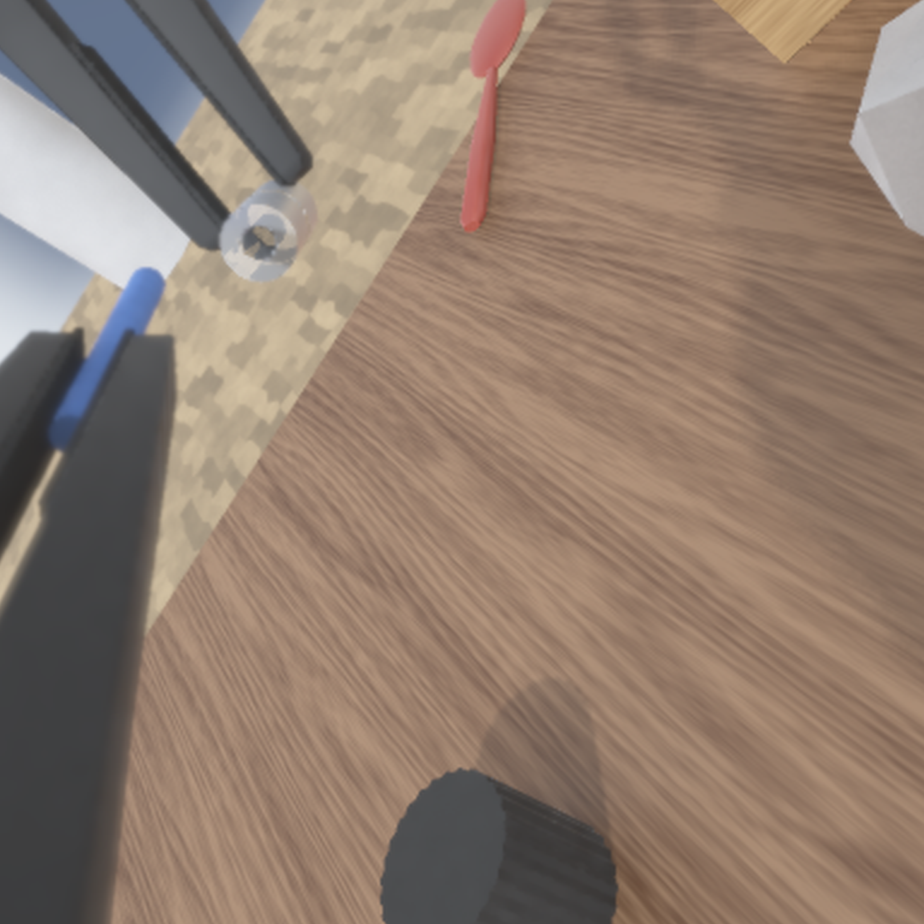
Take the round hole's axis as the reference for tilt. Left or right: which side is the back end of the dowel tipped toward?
Right
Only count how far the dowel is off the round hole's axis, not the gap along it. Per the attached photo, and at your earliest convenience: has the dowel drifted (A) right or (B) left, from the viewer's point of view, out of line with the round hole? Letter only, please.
B
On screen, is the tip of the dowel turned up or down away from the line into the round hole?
up
